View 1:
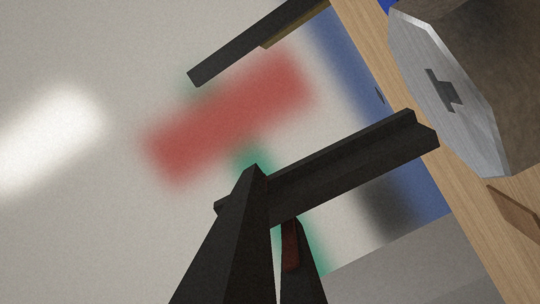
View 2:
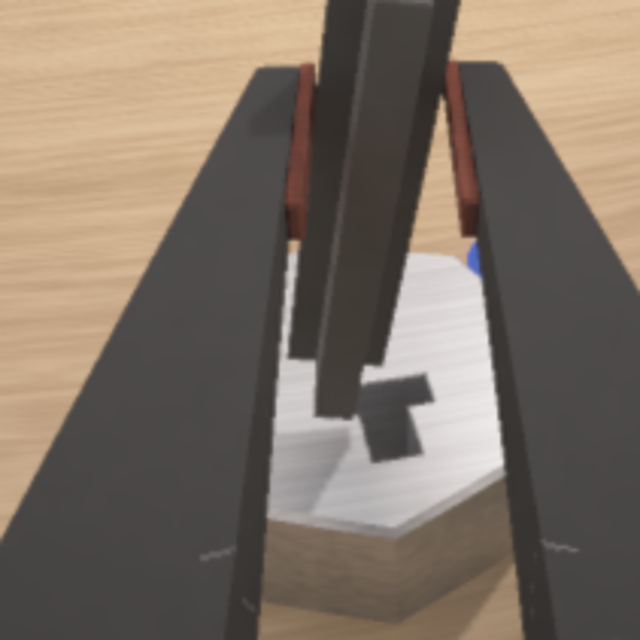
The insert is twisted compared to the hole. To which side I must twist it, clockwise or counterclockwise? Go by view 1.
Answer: Counterclockwise
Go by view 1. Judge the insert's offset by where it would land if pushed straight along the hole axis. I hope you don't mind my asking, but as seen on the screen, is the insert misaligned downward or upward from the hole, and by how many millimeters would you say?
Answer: Downward, 8.0 mm
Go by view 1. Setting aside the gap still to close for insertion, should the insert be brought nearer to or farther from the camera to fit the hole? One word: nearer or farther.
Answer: nearer
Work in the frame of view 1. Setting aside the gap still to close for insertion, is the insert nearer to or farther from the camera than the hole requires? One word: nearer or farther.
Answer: farther
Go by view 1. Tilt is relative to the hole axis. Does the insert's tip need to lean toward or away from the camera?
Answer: It needs to lean toward the camera.
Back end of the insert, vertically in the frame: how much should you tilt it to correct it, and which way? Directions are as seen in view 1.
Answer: 3.7°, down
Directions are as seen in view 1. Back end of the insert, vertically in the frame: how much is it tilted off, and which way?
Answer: 3.7°, up
